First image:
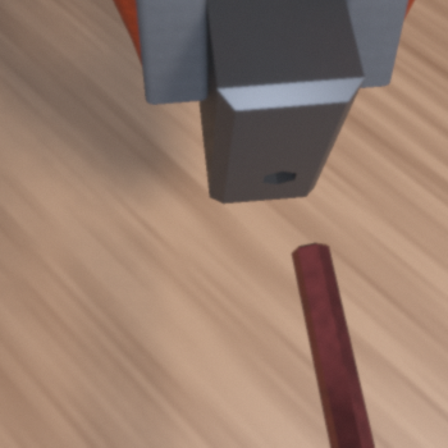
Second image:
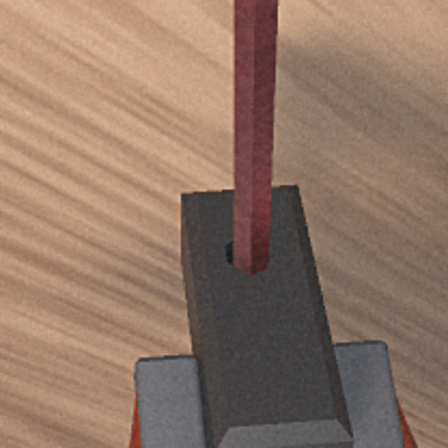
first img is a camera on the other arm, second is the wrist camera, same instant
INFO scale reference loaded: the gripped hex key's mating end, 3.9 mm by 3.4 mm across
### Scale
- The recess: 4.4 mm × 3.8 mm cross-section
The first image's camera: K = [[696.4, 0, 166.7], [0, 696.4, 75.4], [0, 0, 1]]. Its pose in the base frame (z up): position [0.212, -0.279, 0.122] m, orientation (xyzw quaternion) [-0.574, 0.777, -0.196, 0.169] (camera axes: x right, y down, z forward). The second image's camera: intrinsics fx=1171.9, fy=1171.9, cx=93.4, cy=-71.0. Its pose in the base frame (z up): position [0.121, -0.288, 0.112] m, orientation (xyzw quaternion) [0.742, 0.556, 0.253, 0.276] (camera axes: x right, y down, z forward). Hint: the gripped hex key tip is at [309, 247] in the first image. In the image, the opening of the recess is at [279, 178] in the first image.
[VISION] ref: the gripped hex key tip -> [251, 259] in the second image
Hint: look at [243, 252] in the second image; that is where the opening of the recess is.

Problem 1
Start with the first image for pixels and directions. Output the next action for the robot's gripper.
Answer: Swing the gripped hex key's tail end 2° to the left, pivoting on its tip. Twist it 12° anticlockwise, as seen from its tail end. Move the gripped hex key 1.9 mm to the left and 6.7 mm away from the viewer. Then guide it straight in.
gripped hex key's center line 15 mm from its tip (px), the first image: [344, 409]
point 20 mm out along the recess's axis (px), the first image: [309, 360]
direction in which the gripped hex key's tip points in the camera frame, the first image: [-0.11, -0.87, 0.48]
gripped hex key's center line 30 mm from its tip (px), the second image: [255, 64]
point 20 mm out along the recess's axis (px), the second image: [252, 142]
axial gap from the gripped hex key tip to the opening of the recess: 10.2 mm
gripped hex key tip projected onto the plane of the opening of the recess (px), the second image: [247, 310]
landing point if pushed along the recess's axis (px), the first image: [293, 154]
